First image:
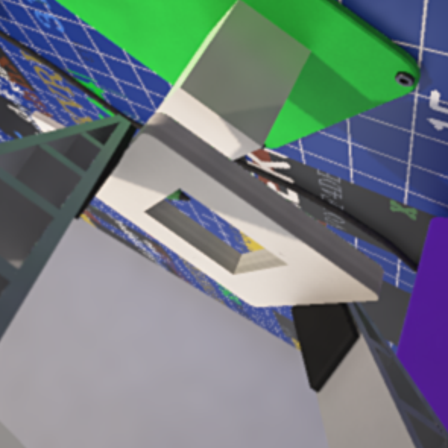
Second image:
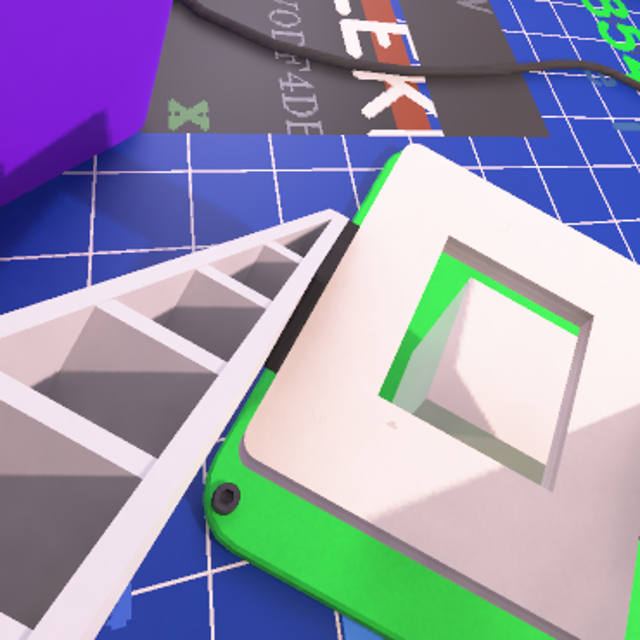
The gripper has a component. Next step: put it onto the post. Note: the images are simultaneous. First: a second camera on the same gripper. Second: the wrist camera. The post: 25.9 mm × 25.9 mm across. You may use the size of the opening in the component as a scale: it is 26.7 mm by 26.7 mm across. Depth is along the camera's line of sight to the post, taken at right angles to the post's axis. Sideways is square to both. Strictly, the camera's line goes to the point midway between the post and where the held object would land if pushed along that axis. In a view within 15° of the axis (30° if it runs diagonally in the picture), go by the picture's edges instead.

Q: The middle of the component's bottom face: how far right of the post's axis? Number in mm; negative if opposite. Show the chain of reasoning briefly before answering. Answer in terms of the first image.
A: Leading end at (219, 214), post at (204, 128)
Gap along the axis ≈ 20.1 mm
Pushed straight on, it lands at (257, 140)
Its miss has a component of 52.1 px right
Scale that way ≈ 3.86 px/mm
Offset = 52.1 / 3.86 = 13.5 mm
Answer: 13.5

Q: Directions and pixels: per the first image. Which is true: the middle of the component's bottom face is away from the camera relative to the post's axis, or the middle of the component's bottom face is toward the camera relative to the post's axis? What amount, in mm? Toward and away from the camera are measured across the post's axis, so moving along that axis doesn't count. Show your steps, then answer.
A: The first image: leading end at (219, 214), post at (204, 128)
The second image: leading end at (483, 364), post at (511, 367)
Let g be the gap along the axis, d the offset away from the first image's camera, and s the offset to the right in the first image
s ≈ 13.5 mm
In the first image it looks 14.2 mm out along the axis: 0.94 g + 0.35 d - 0.02 s = 14.2
In the second image it looks -3.2 mm across the axis (right is positive): -0.6 d - 0.8 s = -3.2
Solving: g = 20.1 mm, d = -12.7 mm
Answer: toward, 12.7 mm

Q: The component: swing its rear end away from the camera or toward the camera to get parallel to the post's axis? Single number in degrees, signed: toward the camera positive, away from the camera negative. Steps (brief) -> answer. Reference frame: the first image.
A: If it were straight, the component would be seen about 76° from end-on
It's seen about 70° from end-on
Its rear end leans 76 - 70 = 6° toward the camera, so its leading end points away from the camera
Answer: -6

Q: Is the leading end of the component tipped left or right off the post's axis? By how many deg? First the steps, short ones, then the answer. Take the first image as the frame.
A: Leading end at (219, 214)
10 mm back along its center line: (199, 256)
If it were straight, that would be at (197, 256)
The difference has a component of 1.6 px right
At about 4.78 px/mm, that's 1.6 / 4.78 = 0.3 mm
Its rear end leans asin(0.3 / 10) = 2° that way, so its leading end points left
Answer: left, 2°
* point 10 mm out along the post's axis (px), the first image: (185, 159)
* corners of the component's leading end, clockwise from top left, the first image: (159, 107), (390, 271), (260, 287), (100, 174)
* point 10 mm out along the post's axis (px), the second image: (535, 342)
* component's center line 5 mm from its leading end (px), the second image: (495, 352)
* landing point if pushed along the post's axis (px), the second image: (434, 417)

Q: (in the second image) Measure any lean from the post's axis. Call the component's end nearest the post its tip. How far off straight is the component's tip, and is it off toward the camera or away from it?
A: 6°, away from the camera

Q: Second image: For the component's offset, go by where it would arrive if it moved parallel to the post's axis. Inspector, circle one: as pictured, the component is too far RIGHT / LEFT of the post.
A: Left

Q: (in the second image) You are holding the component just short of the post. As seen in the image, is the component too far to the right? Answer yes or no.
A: No
